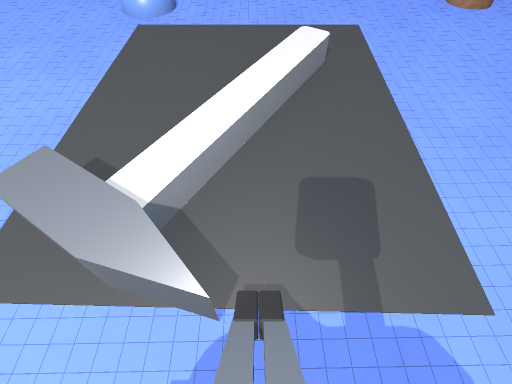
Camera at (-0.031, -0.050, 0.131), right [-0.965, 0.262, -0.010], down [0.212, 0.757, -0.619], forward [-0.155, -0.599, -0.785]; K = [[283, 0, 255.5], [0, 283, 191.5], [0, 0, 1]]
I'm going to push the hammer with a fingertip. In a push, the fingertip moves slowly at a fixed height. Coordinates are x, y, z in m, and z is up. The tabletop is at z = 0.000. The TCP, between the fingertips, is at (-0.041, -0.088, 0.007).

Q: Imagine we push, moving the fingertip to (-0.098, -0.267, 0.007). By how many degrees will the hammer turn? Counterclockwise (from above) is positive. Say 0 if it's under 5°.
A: 13

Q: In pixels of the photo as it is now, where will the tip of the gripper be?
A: (266, 70)

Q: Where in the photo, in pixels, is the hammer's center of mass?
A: (117, 206)

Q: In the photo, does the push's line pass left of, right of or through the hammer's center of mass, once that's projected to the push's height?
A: Right of it

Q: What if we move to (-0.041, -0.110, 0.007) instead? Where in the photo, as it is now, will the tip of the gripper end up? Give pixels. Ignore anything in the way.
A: (246, 252)
